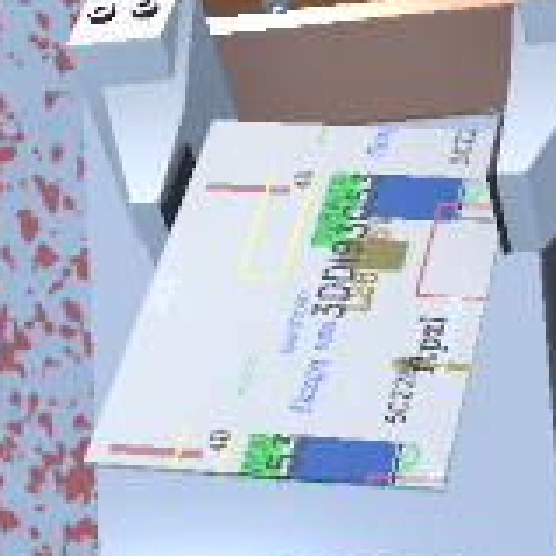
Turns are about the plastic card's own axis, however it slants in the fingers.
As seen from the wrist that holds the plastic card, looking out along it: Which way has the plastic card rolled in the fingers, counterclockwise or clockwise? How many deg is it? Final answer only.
Counterclockwise, 8°
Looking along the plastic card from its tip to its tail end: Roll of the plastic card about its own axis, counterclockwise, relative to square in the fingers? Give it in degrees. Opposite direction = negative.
-8
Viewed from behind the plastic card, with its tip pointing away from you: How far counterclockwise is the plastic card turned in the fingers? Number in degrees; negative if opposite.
8
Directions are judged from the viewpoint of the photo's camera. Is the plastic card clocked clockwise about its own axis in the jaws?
Yes
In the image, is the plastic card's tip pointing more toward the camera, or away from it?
Toward
